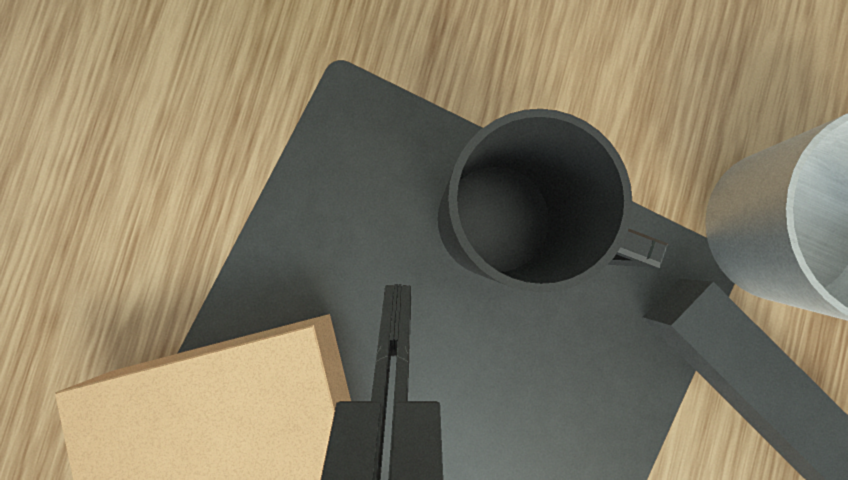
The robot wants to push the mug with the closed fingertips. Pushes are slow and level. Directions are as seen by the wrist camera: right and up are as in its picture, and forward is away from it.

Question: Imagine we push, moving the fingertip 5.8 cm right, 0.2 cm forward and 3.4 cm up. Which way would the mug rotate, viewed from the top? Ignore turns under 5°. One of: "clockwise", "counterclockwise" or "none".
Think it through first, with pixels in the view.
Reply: The push goes from [398, 292] to [519, 222].
In the view, it goes mostly right.
The center of mass is at [519, 217]. Projected to the push's height, it's at [535, 211].
The push's line passes through the center of mass.
Pushing right, through the center of mass, slides it with almost no turn.
Answer: none
